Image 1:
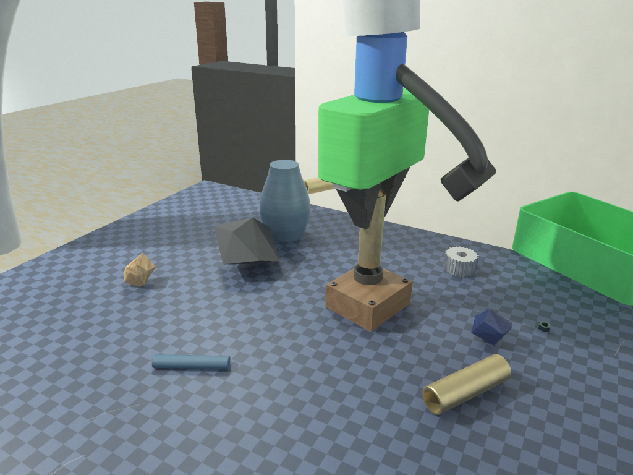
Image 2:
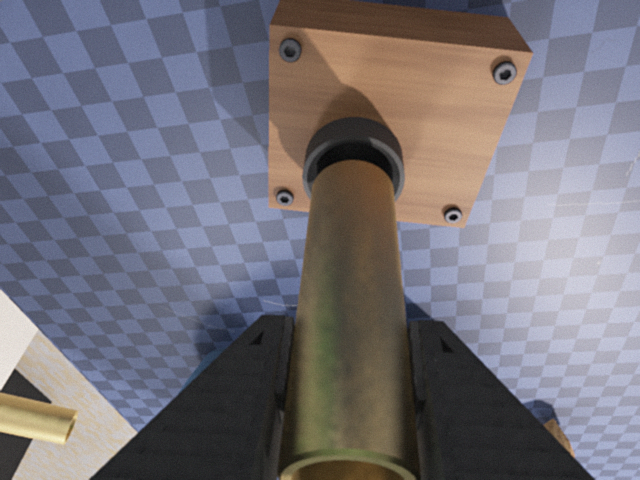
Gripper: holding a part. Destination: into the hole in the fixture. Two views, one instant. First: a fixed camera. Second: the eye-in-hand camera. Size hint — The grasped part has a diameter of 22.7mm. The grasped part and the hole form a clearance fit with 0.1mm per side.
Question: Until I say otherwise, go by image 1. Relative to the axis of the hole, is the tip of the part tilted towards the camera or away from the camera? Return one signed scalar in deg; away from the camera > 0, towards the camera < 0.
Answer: 1
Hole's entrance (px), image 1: (368, 268)
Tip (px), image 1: (369, 262)
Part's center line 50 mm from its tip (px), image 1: (372, 218)
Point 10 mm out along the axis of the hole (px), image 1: (369, 260)
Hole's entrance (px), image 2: (353, 180)
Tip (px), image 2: (352, 195)
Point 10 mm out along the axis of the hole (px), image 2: (352, 202)
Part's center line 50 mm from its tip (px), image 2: (350, 348)
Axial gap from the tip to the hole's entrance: 7 mm
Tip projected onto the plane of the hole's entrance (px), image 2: (352, 180)
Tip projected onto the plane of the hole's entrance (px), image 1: (368, 268)
